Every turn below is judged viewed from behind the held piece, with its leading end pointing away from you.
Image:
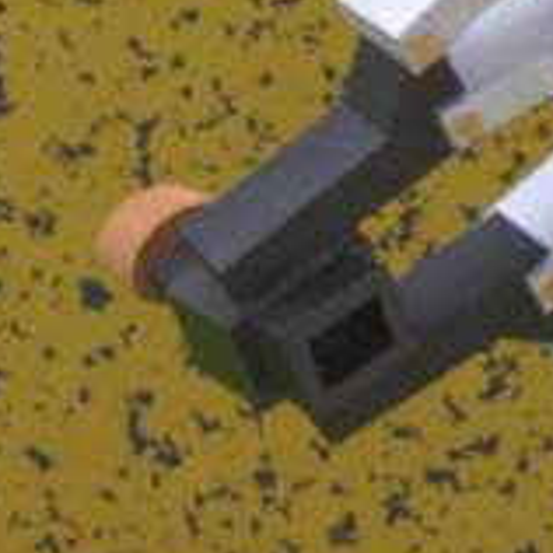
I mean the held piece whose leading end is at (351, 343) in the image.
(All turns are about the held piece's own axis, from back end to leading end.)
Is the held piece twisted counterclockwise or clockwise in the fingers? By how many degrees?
9° counterclockwise
